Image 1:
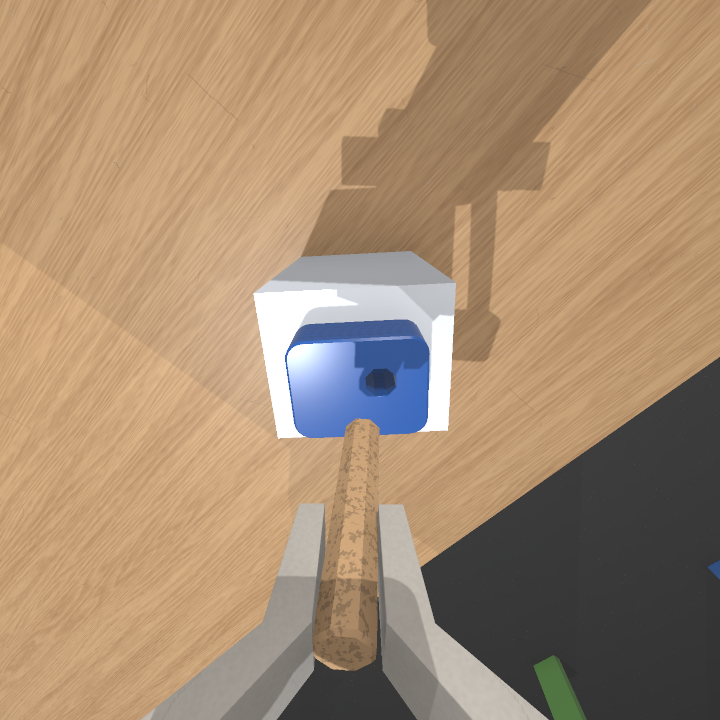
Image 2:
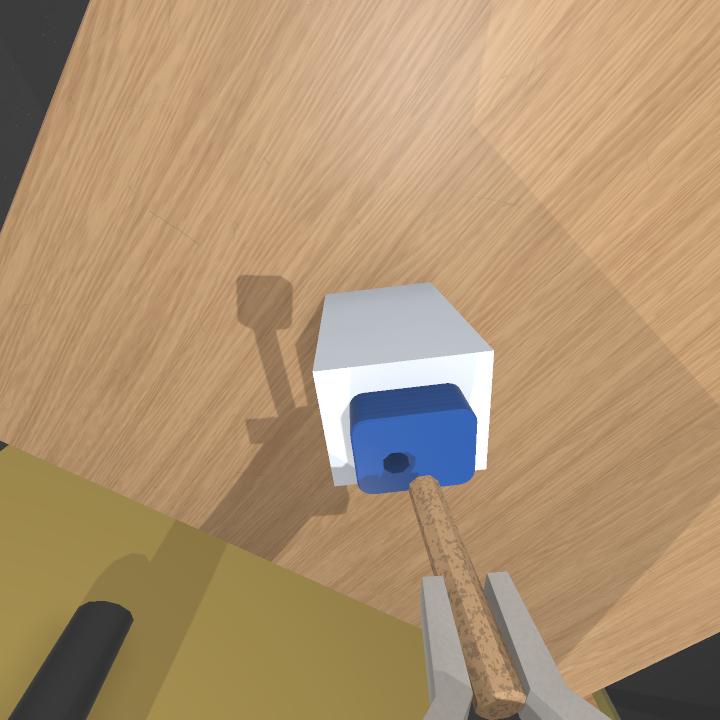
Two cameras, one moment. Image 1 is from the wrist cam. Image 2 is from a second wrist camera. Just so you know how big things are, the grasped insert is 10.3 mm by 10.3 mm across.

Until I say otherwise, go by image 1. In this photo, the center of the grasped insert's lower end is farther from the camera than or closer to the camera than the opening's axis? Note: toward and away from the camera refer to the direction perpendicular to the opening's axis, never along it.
Farther

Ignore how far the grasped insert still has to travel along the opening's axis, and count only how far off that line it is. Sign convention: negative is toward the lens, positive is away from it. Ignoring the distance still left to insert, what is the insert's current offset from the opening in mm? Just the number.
6.6

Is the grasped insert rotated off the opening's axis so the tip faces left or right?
Right

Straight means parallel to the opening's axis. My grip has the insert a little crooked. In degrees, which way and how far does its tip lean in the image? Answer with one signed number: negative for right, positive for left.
-4°

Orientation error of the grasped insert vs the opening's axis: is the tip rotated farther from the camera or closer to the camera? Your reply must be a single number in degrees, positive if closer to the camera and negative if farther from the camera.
0

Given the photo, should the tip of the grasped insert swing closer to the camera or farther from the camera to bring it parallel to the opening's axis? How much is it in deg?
0 degrees

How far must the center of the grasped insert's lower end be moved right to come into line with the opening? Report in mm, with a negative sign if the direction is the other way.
7.3
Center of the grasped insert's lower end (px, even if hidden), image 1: (362, 431)
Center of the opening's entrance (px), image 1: (380, 382)
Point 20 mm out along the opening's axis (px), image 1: (384, 412)
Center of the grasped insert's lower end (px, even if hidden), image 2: (422, 485)
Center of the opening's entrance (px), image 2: (396, 463)
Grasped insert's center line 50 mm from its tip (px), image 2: (482, 651)
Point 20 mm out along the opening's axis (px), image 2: (404, 502)
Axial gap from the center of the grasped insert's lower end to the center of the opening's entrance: 19.7 mm
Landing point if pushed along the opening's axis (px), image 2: (413, 448)
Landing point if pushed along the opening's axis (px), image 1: (361, 400)
